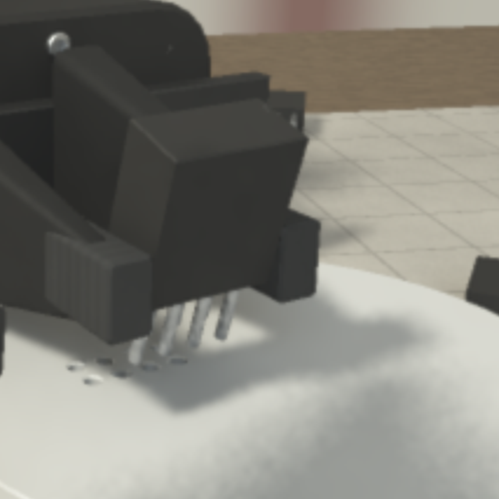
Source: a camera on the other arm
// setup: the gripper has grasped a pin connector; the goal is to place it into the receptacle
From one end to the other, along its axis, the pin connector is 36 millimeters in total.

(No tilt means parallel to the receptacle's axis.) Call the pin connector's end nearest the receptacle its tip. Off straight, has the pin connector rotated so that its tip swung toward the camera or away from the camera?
Away from the camera
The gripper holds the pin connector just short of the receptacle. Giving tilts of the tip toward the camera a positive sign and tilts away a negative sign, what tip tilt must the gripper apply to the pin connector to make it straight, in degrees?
+15°
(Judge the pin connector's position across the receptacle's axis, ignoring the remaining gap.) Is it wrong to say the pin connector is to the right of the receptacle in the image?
No
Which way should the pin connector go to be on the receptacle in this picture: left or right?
left
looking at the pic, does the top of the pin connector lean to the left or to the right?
right
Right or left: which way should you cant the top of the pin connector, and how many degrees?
Left, 9 degrees
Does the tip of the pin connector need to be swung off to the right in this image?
Yes.
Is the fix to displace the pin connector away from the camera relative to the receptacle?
Yes
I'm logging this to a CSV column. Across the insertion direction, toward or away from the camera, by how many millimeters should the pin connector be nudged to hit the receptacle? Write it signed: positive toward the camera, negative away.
-5
